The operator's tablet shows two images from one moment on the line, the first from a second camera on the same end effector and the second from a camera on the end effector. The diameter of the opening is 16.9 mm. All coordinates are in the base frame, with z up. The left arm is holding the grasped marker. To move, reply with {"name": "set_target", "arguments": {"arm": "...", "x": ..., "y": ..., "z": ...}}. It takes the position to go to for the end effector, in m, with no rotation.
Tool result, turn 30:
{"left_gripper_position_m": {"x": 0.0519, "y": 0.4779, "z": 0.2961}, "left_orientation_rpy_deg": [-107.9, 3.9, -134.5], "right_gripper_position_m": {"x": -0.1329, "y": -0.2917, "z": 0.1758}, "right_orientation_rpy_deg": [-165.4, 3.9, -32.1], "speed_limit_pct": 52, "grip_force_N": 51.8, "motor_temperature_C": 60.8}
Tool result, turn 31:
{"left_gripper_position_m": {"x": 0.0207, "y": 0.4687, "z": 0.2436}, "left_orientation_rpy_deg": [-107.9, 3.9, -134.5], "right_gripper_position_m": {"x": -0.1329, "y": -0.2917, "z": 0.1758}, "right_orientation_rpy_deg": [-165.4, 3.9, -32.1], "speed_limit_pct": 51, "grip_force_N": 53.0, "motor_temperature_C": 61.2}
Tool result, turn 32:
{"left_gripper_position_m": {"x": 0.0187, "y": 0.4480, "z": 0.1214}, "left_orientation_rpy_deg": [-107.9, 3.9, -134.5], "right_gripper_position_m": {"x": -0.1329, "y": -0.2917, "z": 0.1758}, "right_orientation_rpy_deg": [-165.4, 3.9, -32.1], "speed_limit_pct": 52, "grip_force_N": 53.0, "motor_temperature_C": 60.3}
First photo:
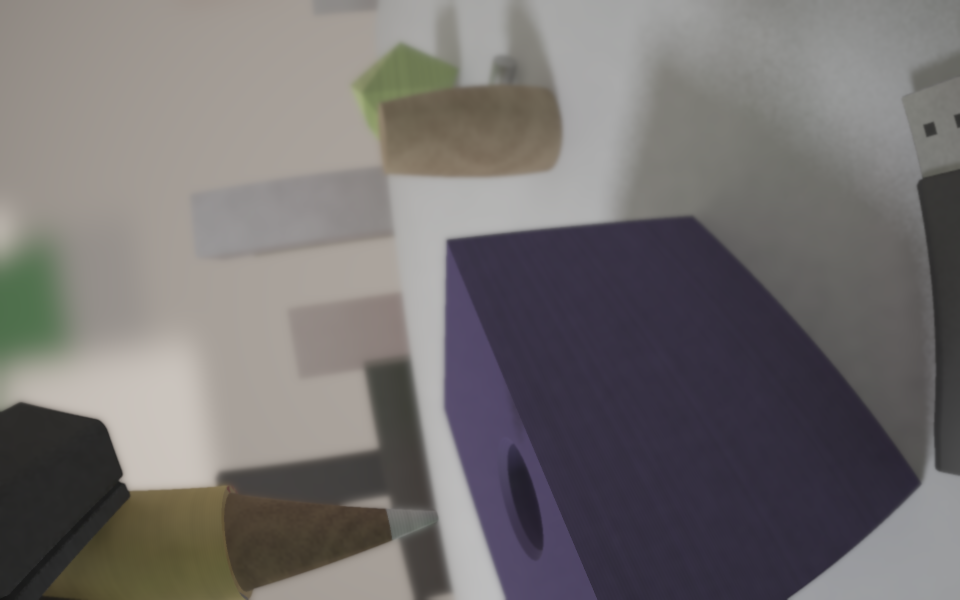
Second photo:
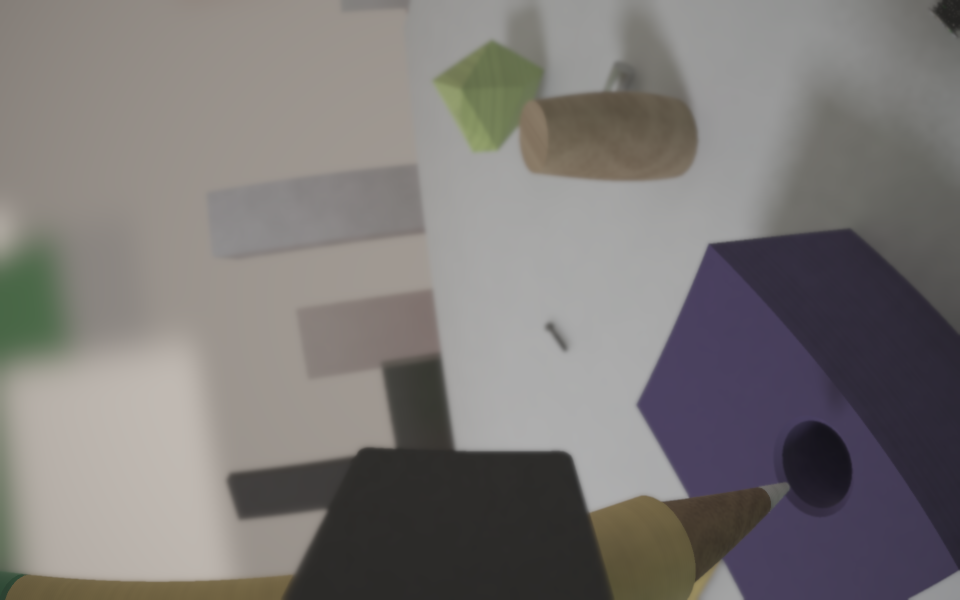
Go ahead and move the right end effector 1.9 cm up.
{"name": "set_target", "arguments": {"arm": "right", "x": -0.1329, "y": -0.2917, "z": 0.1948}}

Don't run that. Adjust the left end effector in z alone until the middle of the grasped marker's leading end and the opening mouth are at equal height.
{"name": "set_target", "arguments": {"arm": "left", "x": 0.0187, "y": 0.4480, "z": 0.1089}}
